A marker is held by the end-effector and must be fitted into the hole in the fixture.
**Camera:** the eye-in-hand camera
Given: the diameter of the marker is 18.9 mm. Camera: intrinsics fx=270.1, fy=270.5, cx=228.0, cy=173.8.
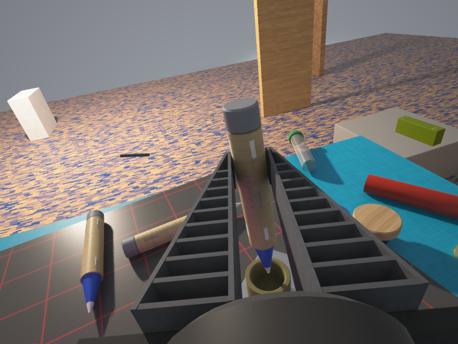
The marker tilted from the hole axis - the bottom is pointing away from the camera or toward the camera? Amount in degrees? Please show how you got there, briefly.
Bottom at (268, 272)
50 mm back along its center line: (260, 223)
If it were straight, that would be at (264, 224)
The difference has a component of 1.3 px away from the camera
At about 1.06 px/mm, that's 1.3 / 1.06 = 1.2 mm
Its tail end leans asin(1.2 / 50) = 1° that way, so its bottom points toward the camera
=> 1° toward
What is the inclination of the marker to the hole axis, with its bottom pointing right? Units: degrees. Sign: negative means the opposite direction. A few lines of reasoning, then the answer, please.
Bottom at (268, 272)
50 mm back along its center line: (260, 223)
If it were straight, that would be at (264, 224)
The difference has a component of 4.6 px left
At about 1.52 px/mm, that's 4.6 / 1.52 = 3.0 mm
Its tail end leans asin(3.0 / 50) = 3° that way, so its bottom points right
=> 3
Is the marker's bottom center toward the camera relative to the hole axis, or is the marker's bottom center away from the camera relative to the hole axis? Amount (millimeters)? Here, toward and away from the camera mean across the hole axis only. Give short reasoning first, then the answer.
Bottom at (268, 272), hole at (267, 274)
Gap along the axis ≈ 1.9 mm
Pushed straight in, it lands at (268, 274)
Its miss has a component of 0.8 px away from the camera
Scale that way ≈ 1.13 px/mm
Offset = 0.8 / 1.13 = 0.7 mm
=> 0.7 mm away
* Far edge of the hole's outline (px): (266, 261)
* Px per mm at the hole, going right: 1.3
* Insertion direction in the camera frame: [0.13, 0.83, 0.54]
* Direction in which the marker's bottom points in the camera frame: [0.19, 0.84, 0.51]
